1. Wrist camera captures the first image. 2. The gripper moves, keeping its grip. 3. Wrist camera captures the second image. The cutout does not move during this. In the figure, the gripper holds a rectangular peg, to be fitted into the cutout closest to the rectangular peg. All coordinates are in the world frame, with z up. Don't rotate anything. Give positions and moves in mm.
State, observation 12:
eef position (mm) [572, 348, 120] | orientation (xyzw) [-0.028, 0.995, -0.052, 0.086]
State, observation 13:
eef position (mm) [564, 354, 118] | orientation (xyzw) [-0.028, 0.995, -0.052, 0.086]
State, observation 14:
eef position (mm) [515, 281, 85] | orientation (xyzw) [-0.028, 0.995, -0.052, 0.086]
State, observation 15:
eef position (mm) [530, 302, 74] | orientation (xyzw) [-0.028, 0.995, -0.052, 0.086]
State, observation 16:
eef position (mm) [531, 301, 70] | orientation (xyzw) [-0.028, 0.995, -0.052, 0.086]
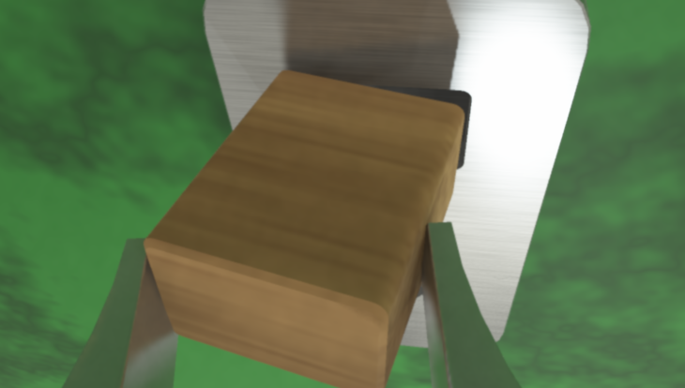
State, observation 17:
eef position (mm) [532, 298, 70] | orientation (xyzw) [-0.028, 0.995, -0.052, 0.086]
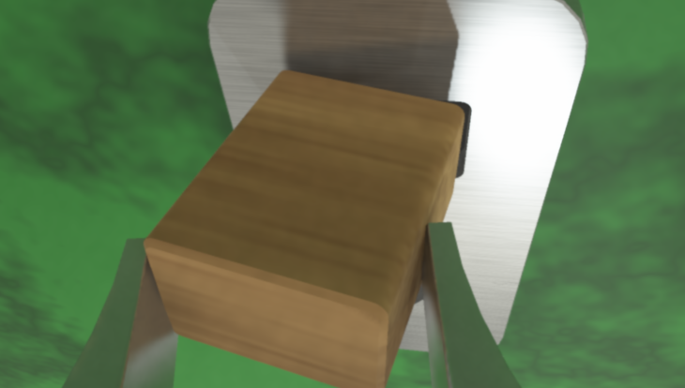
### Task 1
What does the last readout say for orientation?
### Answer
[-0.028, 0.995, -0.052, 0.086]

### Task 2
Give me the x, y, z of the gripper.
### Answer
[532, 298, 70]

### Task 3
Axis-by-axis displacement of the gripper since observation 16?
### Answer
[1, -3, 0]
